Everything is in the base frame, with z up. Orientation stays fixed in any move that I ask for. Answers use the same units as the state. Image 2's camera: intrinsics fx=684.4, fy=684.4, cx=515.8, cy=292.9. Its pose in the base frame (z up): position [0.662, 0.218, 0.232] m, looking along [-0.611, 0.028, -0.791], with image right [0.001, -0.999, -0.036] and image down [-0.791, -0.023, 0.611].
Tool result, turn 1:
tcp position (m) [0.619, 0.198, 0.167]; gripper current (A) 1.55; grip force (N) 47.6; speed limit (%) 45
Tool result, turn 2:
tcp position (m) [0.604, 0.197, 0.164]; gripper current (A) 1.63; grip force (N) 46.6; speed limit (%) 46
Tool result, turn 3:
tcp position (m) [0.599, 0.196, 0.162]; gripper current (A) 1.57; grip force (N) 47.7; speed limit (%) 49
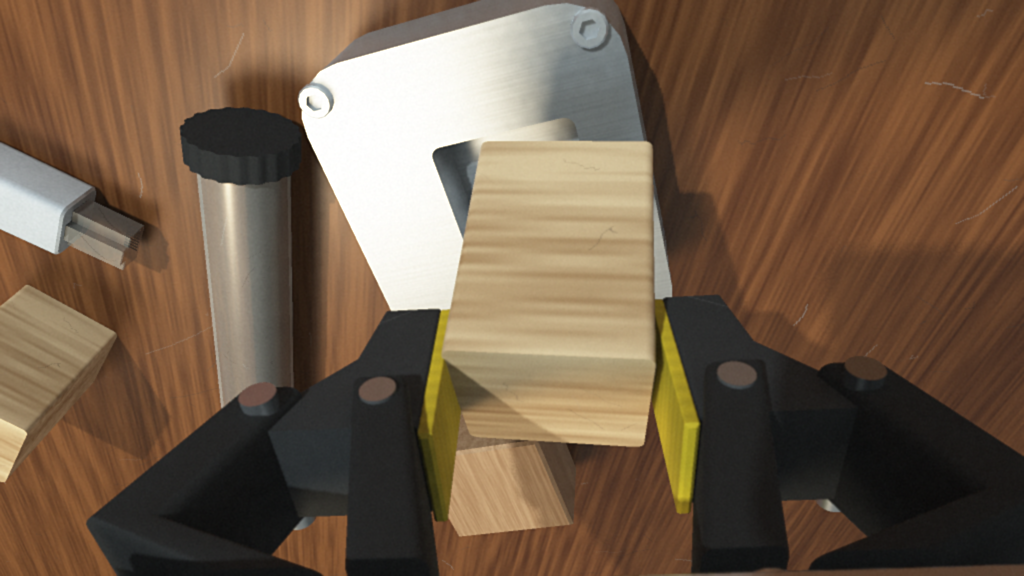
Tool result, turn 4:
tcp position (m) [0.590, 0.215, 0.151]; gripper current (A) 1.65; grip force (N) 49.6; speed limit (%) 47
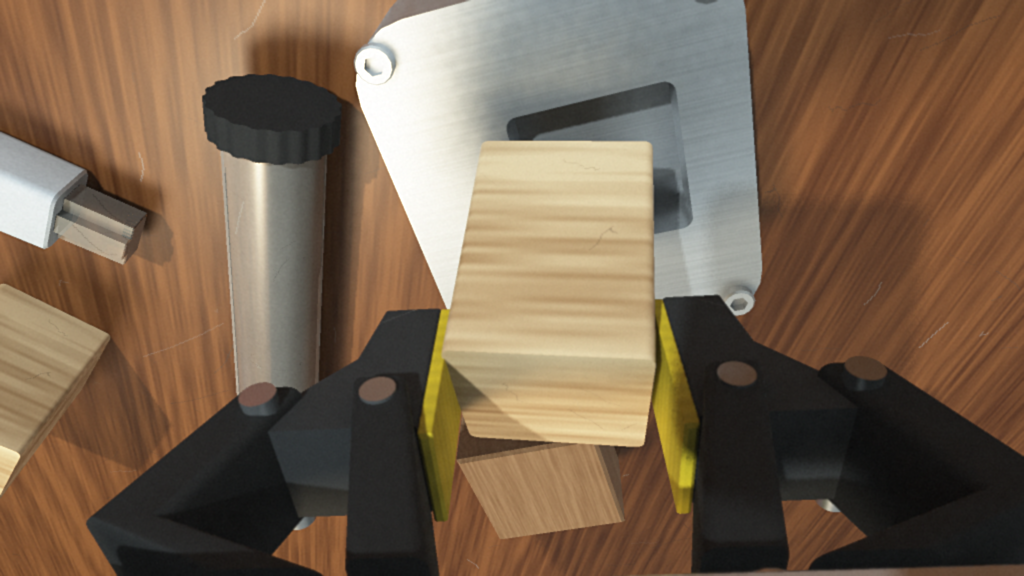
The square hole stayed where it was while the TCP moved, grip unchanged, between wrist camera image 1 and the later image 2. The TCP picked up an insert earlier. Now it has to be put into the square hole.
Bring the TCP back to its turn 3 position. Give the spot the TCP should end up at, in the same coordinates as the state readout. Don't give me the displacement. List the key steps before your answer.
Now at [0.590, 0.215, 0.151]
Move by [0.009, -0.019, 0.011]
x: 0.590 + 0.009 = 0.599
y: 0.215 - 0.019 = 0.196
z: 0.151 + 0.011 = 0.162
=> [0.599, 0.196, 0.162]

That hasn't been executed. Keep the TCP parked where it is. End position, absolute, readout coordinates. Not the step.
[0.590, 0.215, 0.151]
